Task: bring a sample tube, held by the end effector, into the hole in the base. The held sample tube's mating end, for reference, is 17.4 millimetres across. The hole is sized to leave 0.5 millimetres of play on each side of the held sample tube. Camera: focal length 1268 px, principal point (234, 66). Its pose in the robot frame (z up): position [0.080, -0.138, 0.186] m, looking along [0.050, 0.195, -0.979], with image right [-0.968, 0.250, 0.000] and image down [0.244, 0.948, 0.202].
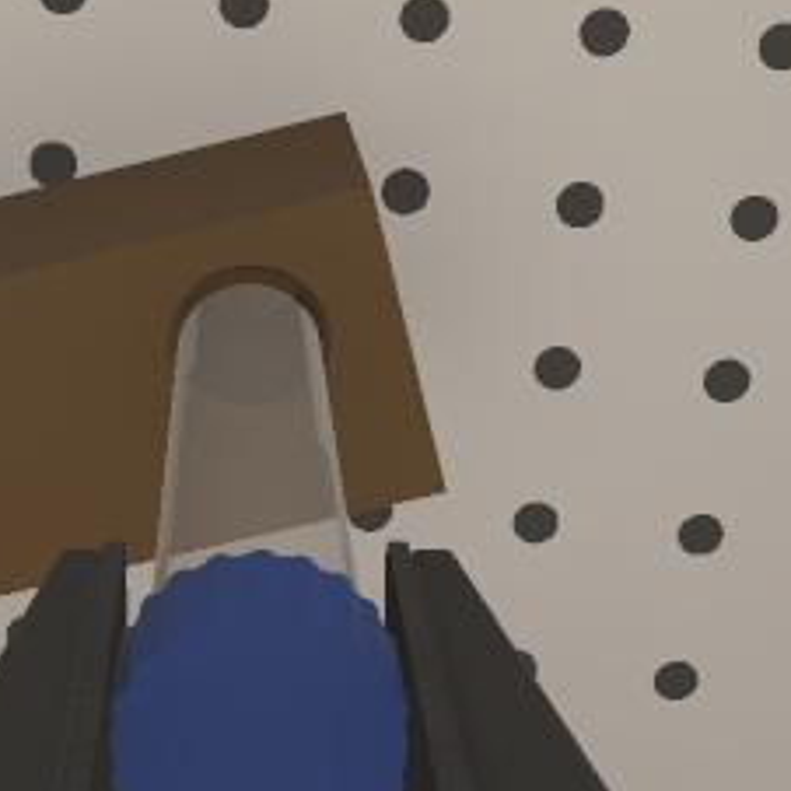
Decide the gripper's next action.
It's lined up and straight, so push it straight in.

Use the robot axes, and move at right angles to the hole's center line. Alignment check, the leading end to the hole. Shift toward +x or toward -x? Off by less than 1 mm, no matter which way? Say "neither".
neither

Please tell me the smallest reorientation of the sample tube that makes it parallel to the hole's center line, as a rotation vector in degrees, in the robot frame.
[0, 0, 0]

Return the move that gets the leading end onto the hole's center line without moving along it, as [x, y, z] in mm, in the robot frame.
[-0.1, 0.0, 0.0]

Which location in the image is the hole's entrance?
(249, 342)

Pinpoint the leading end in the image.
(249, 347)

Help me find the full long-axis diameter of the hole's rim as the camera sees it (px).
147

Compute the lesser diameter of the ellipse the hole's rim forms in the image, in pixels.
137

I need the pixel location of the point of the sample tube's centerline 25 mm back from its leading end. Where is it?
(251, 448)

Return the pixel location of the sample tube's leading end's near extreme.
(247, 287)

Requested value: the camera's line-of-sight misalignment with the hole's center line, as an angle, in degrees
23.9

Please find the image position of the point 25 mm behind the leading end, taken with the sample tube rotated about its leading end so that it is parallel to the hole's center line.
(251, 448)

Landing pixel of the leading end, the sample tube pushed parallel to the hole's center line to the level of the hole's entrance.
(248, 342)
